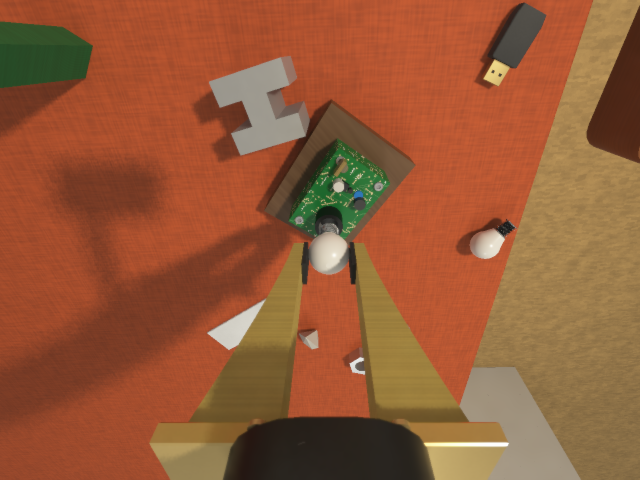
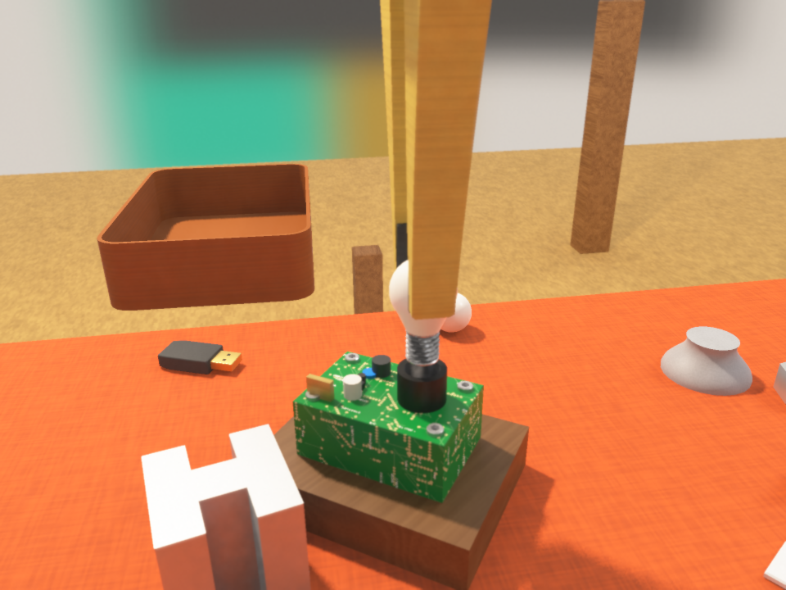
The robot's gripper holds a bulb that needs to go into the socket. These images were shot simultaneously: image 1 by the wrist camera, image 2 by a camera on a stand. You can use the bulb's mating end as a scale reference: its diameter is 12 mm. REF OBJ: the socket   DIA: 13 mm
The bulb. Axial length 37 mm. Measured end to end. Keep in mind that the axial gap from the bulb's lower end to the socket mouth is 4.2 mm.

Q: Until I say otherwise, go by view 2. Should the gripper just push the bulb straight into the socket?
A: Yes. It's lined up and straight, so slide it straight in.
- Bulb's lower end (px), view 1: (328, 230)
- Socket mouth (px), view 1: (328, 227)
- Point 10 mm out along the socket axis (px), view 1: (328, 235)
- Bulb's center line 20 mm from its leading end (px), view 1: (328, 247)
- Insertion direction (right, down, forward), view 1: [0.00, -0.53, 0.85]
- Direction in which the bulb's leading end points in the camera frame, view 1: [0.00, -0.53, 0.85]
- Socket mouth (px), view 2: (422, 368)
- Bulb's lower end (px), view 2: (422, 358)
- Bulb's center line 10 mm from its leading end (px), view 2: (422, 332)
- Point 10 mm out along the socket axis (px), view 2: (422, 343)
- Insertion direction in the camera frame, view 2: [0.01, 0.91, 0.42]
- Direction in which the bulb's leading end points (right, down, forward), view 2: [0.01, 0.90, 0.43]
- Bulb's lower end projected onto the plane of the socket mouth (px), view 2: (422, 368)
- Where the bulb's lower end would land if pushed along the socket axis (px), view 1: (328, 227)

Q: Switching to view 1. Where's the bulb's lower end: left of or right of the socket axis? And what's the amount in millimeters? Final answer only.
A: 0 mm
